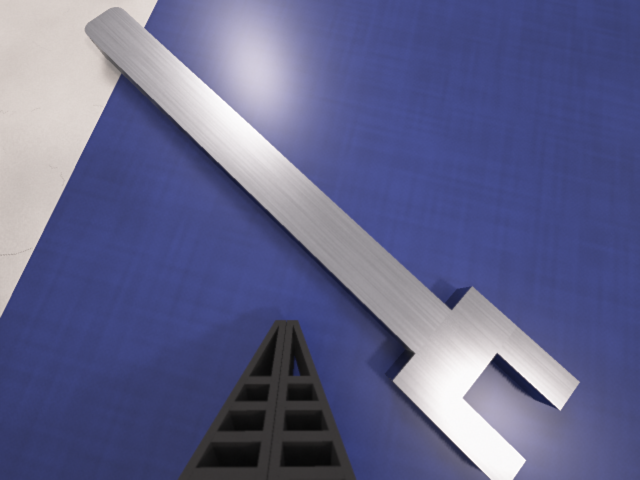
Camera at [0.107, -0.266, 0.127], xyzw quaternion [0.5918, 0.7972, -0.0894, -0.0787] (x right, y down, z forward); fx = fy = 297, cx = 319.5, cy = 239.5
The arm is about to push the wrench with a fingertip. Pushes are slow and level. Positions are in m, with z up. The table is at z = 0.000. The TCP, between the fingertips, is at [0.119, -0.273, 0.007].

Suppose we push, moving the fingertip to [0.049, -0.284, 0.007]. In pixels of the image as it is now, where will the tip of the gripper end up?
[314, 169]

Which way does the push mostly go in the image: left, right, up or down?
up

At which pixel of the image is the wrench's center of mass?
[306, 216]

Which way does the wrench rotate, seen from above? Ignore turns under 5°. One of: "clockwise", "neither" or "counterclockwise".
neither

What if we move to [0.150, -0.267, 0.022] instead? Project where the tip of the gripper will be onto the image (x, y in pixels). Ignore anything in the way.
[270, 449]
